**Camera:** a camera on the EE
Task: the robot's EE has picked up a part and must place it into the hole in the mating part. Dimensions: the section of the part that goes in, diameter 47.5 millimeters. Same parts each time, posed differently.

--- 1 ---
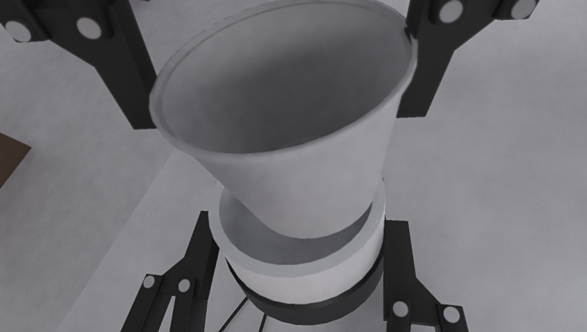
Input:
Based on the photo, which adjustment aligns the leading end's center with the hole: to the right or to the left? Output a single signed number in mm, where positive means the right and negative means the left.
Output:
-7
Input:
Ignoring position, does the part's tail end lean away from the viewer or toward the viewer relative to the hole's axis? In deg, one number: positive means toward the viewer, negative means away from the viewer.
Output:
2
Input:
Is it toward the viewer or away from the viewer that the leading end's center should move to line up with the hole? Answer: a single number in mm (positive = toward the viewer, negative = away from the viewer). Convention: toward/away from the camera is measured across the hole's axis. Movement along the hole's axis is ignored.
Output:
0
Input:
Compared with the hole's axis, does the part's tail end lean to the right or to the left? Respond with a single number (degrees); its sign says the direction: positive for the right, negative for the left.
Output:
-3
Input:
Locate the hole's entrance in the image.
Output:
(294, 193)
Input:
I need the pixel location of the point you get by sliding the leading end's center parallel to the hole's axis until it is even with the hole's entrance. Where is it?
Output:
(313, 188)
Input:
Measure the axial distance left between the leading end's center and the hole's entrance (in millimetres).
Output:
5 mm

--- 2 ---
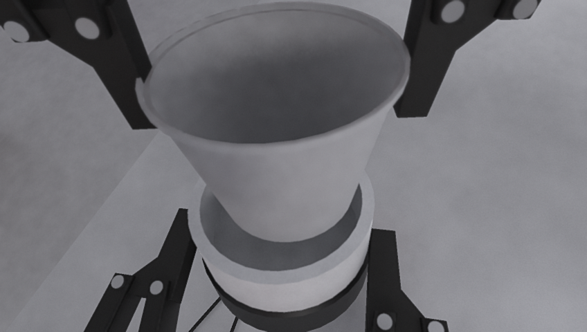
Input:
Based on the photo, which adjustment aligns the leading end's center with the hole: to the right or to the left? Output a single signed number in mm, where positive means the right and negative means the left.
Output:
-3
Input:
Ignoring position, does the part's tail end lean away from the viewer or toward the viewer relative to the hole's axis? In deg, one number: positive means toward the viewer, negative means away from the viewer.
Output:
0
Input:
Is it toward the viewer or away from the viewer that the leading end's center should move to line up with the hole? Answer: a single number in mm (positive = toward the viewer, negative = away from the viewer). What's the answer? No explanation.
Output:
3
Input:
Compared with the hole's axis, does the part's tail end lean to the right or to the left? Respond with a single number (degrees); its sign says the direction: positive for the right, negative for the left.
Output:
0
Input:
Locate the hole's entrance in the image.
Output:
(280, 195)
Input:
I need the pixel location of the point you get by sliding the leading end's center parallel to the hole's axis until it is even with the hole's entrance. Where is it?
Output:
(288, 186)
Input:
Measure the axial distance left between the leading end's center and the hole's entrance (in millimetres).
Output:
1 mm

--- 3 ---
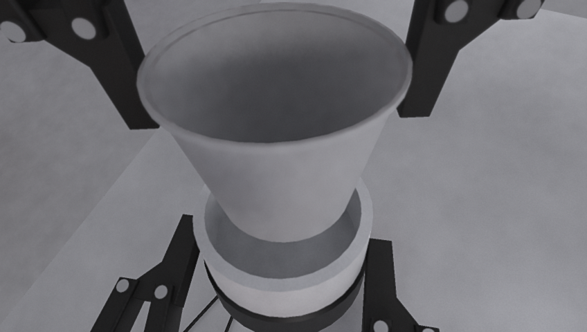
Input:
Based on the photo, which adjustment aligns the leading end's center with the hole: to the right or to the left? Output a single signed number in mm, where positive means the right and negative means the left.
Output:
-2
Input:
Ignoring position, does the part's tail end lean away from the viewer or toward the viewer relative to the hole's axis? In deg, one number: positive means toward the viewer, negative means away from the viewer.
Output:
0
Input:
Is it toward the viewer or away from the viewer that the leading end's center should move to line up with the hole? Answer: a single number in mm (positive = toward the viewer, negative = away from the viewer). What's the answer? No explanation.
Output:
3
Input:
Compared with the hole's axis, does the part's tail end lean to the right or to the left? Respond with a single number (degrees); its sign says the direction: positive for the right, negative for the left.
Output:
0
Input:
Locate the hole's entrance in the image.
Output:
(282, 204)
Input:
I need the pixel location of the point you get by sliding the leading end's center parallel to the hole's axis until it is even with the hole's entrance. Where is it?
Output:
(286, 197)
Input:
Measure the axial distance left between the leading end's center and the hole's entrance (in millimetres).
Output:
7 mm

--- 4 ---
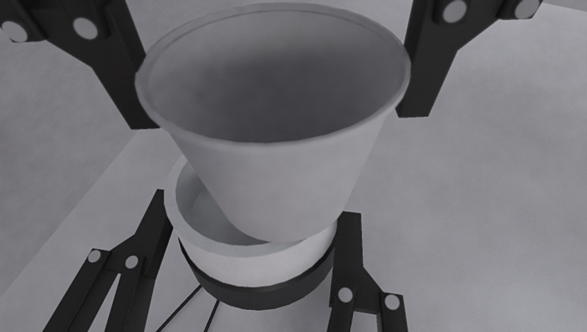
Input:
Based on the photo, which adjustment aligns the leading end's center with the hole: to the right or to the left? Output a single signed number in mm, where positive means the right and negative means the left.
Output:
-11
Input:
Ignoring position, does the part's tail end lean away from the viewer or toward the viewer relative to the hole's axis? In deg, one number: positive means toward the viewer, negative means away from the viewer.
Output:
0
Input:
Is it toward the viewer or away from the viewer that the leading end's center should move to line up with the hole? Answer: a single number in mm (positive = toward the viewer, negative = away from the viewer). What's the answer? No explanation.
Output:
-7
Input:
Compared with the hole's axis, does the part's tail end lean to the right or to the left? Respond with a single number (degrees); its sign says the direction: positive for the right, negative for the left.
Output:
0
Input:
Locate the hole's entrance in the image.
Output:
(253, 177)
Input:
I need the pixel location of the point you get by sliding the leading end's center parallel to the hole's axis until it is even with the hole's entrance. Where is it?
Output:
(283, 187)
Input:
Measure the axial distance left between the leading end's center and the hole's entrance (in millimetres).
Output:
1 mm

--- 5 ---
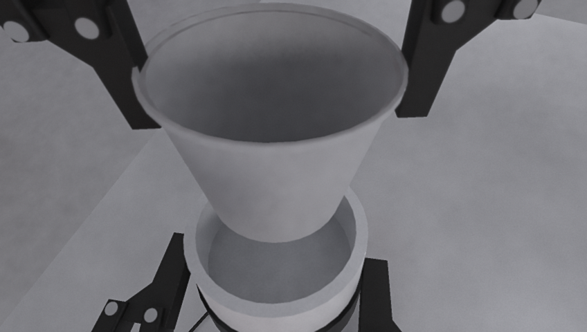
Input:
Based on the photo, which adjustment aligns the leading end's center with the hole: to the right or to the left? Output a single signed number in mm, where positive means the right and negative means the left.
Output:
-2
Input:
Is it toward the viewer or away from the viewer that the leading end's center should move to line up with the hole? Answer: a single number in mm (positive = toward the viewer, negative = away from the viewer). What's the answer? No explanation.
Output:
10
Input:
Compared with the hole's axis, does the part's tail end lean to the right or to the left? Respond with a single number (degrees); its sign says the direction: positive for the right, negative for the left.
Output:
3
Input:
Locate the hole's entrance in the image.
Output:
(275, 223)
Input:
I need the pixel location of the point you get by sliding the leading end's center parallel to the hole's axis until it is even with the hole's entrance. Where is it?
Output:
(278, 201)
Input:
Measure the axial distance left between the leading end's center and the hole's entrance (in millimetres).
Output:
9 mm

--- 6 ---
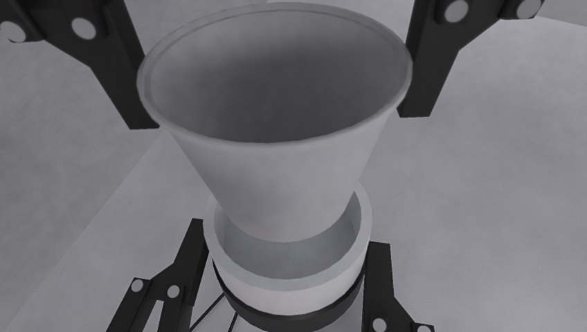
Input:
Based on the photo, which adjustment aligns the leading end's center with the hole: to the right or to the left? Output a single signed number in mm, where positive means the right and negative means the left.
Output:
0
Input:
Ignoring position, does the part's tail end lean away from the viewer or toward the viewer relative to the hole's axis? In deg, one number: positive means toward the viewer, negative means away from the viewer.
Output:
0
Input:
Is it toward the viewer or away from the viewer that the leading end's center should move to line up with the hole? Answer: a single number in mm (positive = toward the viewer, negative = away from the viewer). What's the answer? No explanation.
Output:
0
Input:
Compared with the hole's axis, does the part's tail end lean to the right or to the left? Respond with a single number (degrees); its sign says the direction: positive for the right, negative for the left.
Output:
0
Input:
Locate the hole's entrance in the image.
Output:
(287, 209)
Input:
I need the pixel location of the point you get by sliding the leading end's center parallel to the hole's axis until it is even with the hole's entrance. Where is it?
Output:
(287, 209)
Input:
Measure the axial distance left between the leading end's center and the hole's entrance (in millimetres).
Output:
15 mm

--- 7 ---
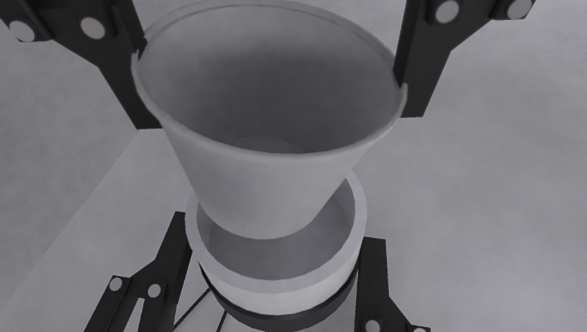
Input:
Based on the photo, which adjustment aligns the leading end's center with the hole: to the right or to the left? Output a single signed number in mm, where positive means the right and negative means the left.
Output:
4
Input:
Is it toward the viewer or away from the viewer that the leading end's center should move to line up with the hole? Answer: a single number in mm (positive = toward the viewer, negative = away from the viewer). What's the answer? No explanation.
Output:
7
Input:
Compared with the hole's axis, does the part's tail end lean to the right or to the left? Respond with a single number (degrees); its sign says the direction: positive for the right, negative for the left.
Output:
10
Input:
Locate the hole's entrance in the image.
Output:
(275, 203)
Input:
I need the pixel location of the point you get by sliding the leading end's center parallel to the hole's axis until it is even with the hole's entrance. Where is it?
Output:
(263, 190)
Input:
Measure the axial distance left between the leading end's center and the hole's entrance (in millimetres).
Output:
6 mm

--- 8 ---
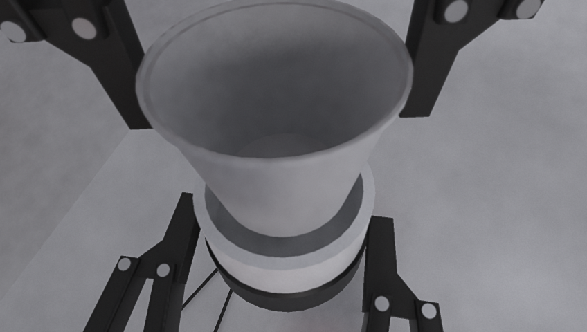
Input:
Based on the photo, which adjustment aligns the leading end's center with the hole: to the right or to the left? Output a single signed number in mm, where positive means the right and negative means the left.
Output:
0
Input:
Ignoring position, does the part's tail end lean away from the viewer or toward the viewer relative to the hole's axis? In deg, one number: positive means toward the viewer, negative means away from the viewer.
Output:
0
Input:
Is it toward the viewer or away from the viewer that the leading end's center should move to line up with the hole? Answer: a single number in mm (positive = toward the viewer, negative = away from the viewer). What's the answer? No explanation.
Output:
1
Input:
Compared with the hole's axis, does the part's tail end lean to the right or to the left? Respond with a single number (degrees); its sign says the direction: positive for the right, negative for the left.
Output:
0
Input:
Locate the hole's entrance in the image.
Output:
(283, 182)
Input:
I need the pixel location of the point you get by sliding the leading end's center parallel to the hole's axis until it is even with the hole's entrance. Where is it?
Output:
(284, 179)
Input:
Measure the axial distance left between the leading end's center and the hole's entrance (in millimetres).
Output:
0 mm
